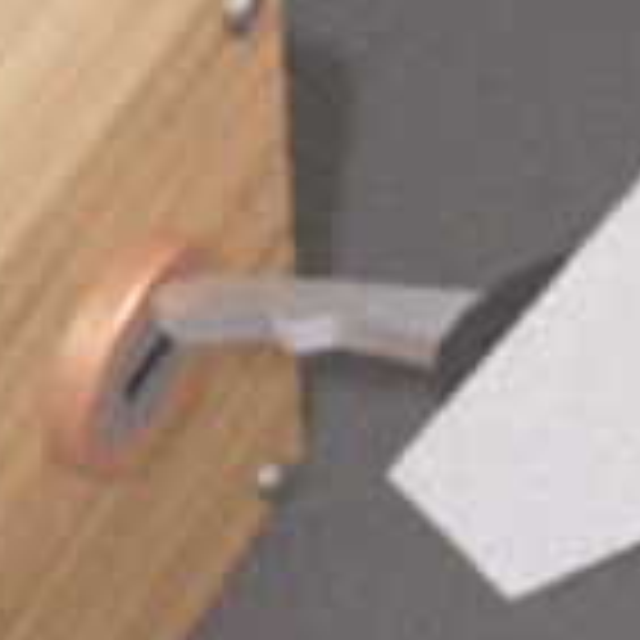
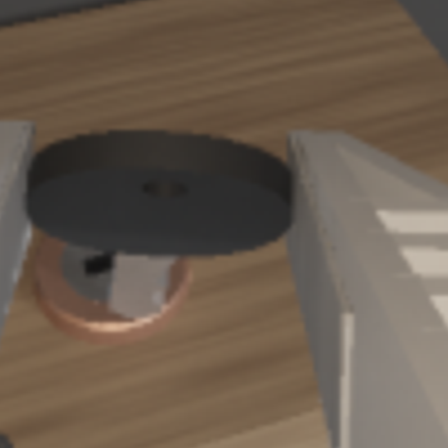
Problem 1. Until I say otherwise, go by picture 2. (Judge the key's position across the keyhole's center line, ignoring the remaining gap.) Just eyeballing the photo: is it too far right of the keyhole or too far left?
It's too far right.

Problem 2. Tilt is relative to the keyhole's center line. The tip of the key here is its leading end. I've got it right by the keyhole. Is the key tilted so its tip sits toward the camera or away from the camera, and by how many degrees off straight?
Tip away from the camera, 25.4°

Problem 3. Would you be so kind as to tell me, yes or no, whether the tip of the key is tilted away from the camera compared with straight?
Yes

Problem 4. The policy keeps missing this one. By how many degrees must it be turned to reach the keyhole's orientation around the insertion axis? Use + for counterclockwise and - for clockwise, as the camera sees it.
19.8°

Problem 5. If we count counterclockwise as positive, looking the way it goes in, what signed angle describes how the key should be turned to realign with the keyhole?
19.8°

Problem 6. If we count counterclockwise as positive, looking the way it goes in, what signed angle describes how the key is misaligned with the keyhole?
-19.8°

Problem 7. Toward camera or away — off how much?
8.3 mm toward the camera.

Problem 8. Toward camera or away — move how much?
8.3 mm away from the camera.

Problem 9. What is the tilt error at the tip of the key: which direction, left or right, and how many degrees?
Left, 3.0°

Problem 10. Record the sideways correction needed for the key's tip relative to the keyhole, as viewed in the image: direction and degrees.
Right, 3.0°
